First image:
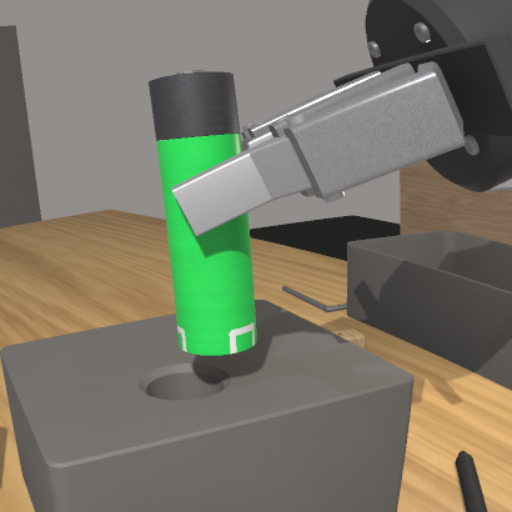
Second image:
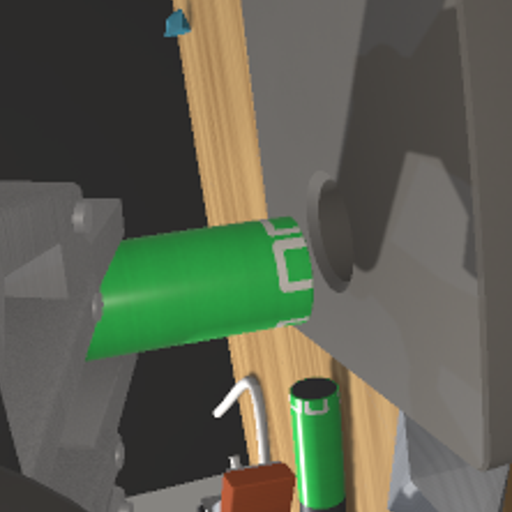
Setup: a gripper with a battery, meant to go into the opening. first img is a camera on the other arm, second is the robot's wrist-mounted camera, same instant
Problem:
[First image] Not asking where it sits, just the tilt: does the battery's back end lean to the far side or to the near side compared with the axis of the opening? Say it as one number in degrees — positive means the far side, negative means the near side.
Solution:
1.5

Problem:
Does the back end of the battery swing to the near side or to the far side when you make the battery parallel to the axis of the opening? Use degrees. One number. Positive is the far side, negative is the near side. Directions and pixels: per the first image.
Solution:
-1.5

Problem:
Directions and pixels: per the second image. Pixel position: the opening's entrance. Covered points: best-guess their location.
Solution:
(328, 232)

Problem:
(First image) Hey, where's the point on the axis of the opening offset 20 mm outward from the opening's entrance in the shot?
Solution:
(179, 311)

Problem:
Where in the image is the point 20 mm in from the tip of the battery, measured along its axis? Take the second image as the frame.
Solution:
(195, 285)

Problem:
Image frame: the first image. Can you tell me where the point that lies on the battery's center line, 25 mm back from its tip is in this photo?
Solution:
(210, 251)

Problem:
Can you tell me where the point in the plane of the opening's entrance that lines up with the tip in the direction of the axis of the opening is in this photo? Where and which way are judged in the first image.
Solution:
(219, 379)

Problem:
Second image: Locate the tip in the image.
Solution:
(296, 269)

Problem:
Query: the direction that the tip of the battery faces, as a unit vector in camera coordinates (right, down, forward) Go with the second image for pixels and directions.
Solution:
[0.95, -0.17, 0.27]

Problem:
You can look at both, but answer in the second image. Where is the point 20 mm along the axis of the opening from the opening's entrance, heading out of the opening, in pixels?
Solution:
(235, 249)

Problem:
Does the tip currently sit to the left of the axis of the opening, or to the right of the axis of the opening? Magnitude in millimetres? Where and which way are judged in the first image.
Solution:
Right, 9.6 mm

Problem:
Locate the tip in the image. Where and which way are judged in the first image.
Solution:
(218, 343)

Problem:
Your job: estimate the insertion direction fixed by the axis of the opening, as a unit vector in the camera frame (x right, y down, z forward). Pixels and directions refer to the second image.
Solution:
[0.94, -0.21, 0.27]

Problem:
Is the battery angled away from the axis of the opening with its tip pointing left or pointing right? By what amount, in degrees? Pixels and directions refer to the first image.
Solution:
Right, 1.6°

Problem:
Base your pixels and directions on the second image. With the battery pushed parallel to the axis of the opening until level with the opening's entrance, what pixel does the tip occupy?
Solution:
(346, 259)

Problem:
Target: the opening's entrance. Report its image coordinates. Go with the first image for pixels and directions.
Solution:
(184, 380)
